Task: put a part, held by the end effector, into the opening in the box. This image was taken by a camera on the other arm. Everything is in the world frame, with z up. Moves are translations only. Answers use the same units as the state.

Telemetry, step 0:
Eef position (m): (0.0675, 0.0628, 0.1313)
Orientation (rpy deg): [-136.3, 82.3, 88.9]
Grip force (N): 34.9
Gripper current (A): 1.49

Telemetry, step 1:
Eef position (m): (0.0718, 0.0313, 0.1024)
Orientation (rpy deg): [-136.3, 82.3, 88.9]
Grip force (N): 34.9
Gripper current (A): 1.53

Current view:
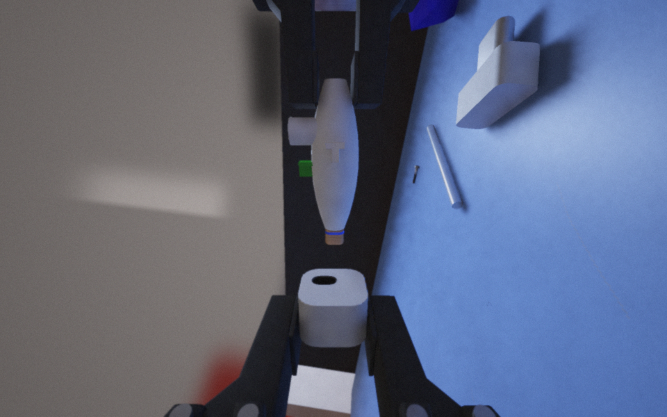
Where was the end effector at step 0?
(0.0675, 0.0628, 0.1313)
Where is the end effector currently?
(0.0718, 0.0313, 0.1024)
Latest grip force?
34.9 N
